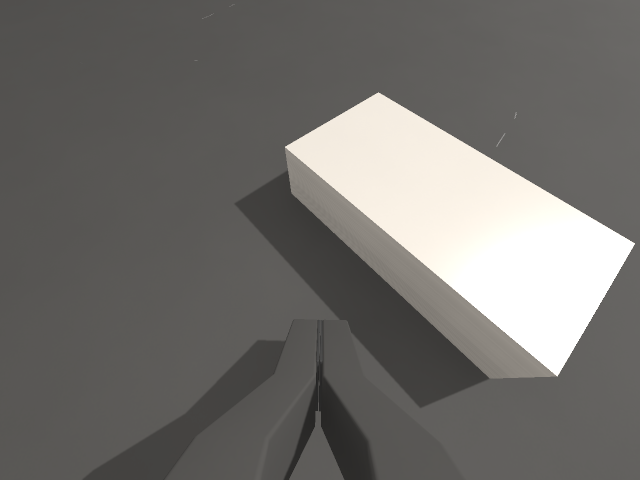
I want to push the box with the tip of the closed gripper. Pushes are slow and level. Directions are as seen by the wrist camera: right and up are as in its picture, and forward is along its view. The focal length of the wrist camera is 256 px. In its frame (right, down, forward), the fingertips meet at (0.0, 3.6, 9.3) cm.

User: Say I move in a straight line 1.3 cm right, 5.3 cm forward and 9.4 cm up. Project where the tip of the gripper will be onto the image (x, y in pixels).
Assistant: (343, 139)

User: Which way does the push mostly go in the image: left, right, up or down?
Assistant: up

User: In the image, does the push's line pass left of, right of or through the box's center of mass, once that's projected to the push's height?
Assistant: Left of it

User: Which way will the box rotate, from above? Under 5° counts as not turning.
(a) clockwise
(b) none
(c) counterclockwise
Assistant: a
